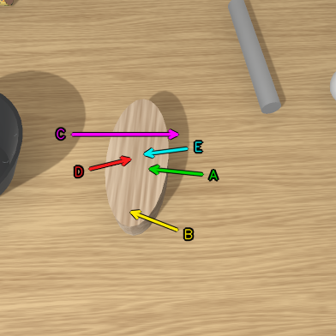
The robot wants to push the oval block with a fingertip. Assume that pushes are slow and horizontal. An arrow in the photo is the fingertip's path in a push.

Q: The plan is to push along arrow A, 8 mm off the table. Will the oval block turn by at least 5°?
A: No
